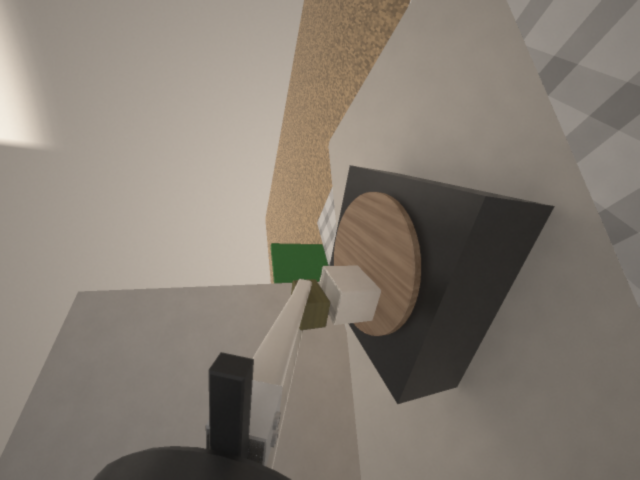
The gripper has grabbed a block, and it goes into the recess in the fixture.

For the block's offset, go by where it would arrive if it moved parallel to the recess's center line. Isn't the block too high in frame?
No
